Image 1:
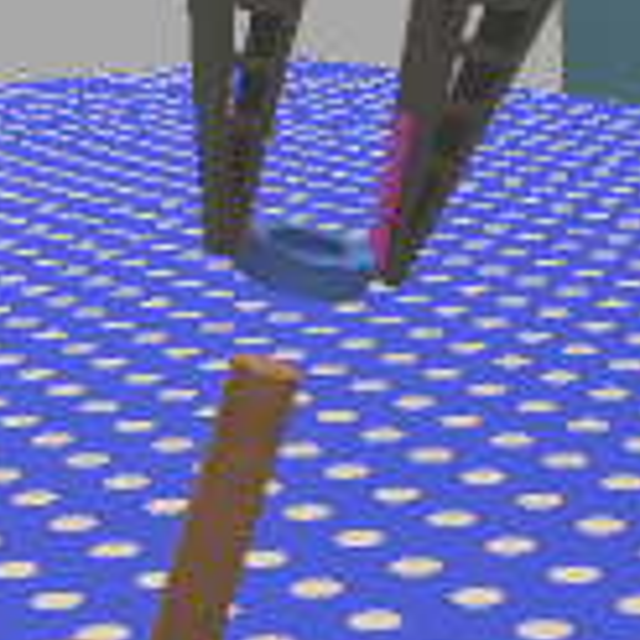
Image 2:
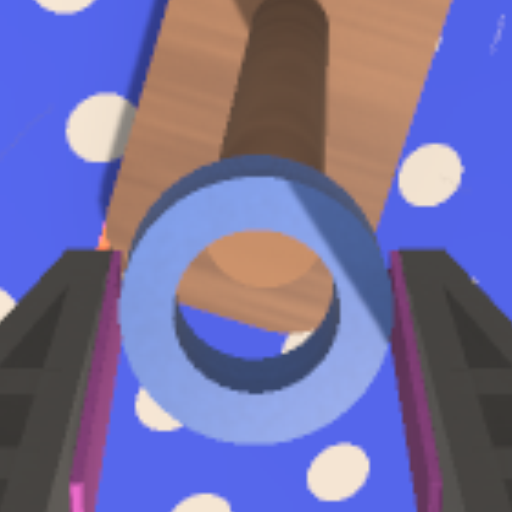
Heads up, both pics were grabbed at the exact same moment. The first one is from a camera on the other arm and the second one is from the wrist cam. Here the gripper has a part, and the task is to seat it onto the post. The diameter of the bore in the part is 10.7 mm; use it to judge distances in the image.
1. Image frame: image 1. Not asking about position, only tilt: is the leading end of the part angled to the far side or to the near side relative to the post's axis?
far side
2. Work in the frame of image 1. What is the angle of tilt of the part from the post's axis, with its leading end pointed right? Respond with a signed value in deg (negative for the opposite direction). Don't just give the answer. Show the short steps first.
Leading end at (299, 278)
10 mm back along its center line: (318, 203)
If it were straight, that would be at (323, 202)
The difference has a component of 4.8 px left
At about 8.05 px/mm, that's 4.8 / 8.05 = 0.6 mm
Its tail end leans asin(0.6 / 10) = 3° that way, so its leading end points right
=> 3
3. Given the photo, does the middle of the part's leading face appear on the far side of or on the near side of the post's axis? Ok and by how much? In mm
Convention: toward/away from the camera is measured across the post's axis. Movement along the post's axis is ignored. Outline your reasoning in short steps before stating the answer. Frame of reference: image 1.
Image 1: leading end at (299, 278), post at (267, 366)
Image 2: leading end at (254, 281), post at (263, 230)
Let g be the gap along the axis, d the offset away from image 1's camera, and s the offset to the right in image 1
s ≈ 0.6 mm
In image 1 it looks 11.6 mm out along the axis: 0.98 g + 0.22 d = 11.6
In image 2 it looks 3.4 mm out along the axis: 0.41 g + 0.89 d - 0.2 s = 3.4
Solving: g = 12.2 mm, d = -1.7 mm
=> near side, 1.7 mm
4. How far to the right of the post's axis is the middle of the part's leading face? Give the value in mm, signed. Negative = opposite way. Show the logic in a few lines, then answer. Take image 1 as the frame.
Leading end at (299, 278), post at (267, 366)
Gap along the axis ≈ 12.3 mm
Pushed straight on, it lands at (270, 370)
Its miss has a component of 4.5 px right
Scale that way ≈ 7.9 px/mm
Offset = 4.5 / 7.9 = 0.6 mm
=> 0.6
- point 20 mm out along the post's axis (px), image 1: (314, 217)
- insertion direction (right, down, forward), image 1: [-0.32, 0.93, 0.17]
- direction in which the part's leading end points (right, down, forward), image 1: [-0.27, 0.92, 0.27]
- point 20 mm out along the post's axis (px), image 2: (245, 368)
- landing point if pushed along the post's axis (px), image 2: (264, 206)
